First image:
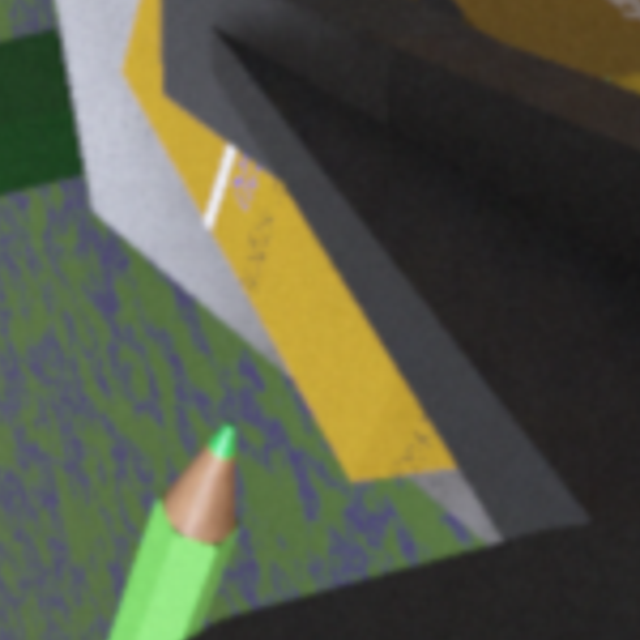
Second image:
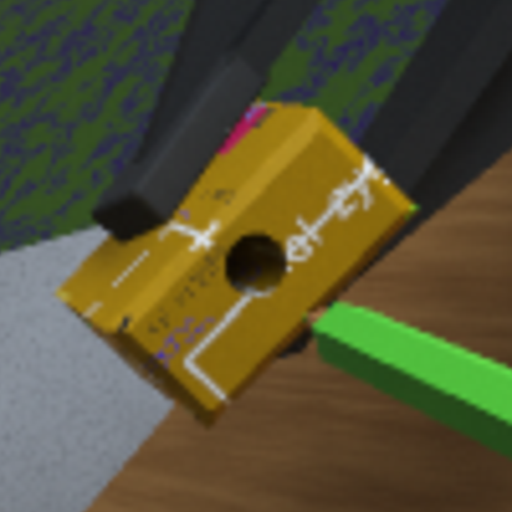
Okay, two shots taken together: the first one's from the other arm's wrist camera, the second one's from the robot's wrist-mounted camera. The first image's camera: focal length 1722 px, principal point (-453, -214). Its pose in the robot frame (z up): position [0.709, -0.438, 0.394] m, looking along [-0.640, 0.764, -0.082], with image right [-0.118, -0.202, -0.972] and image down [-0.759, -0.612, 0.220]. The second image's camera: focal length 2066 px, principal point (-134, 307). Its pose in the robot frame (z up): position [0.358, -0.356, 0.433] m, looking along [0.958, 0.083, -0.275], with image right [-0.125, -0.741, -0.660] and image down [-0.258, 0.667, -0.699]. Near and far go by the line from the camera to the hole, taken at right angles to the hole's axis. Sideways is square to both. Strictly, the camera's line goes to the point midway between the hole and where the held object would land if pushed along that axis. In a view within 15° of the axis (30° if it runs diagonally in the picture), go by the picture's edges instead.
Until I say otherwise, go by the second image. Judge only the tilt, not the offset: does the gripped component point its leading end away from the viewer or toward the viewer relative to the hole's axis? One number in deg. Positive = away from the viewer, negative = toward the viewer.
0
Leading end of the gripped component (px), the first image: (230, 425)
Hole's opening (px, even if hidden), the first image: (312, 253)
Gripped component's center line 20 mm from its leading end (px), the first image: (182, 556)
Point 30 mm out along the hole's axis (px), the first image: (225, 487)
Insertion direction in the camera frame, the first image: [-0.01, -0.82, -0.58]
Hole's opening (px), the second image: (255, 265)
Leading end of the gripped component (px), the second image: (307, 317)
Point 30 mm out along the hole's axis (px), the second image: (332, 296)
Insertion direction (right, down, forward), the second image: [-0.09, -0.13, 0.99]
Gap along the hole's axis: 0.026 m
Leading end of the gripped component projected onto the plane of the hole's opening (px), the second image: (243, 288)
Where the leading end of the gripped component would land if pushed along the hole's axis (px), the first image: (304, 220)
